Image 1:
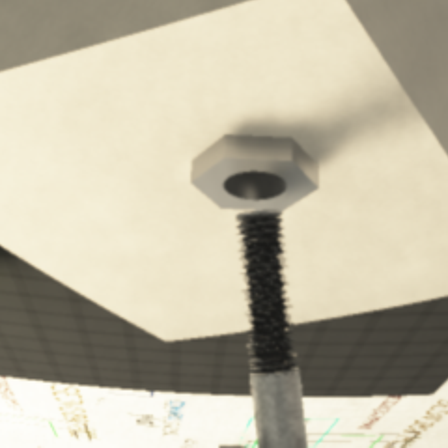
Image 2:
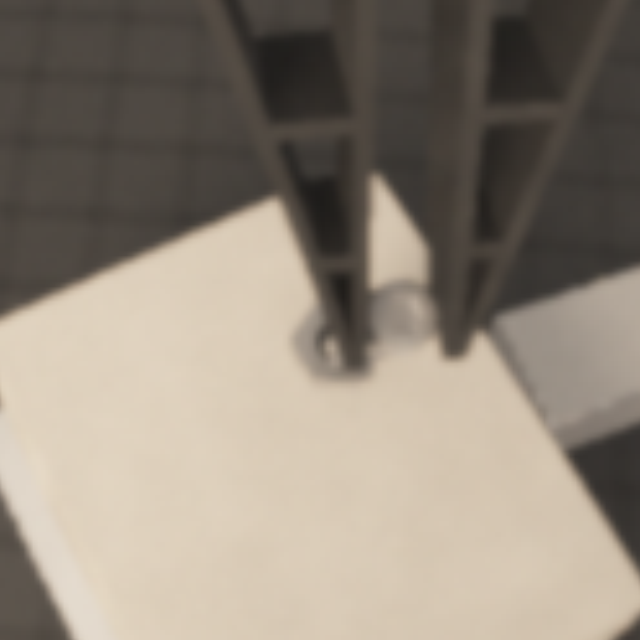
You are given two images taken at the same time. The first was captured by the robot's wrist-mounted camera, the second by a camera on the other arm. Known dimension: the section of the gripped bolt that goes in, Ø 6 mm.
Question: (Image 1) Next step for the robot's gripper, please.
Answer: Swing the gripped bolt's tail end 5 degrees left and 20 degrees closer to the camera, pivoting on its tip. Shift the gripped bolt 0.0023 m closer to the camera. Then guide it straight in.

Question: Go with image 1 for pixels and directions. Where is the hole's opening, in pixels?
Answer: (255, 186)

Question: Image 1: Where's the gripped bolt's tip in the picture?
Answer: (258, 212)

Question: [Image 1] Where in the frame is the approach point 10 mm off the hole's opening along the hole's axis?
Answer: (255, 262)

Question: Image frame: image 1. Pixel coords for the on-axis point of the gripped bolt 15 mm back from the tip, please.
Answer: (270, 336)

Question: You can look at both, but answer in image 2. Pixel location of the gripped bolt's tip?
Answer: (344, 347)

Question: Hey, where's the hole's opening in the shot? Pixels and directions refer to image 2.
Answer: (339, 341)

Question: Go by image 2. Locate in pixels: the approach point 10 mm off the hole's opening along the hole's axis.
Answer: (345, 309)

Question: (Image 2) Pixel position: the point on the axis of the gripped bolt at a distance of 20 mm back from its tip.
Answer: (373, 331)

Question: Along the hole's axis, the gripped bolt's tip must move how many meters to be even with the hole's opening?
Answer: 0.0025 m

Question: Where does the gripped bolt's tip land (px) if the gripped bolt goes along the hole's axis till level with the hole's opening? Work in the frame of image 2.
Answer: (343, 354)

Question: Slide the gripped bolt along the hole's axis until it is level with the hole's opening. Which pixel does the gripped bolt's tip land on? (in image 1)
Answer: (258, 194)

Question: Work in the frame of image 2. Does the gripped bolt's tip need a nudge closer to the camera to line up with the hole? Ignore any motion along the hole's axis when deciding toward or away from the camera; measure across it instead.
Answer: No

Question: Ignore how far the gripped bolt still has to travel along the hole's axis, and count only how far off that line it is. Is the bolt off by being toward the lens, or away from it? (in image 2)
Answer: Toward the lens, 2.1 mm.
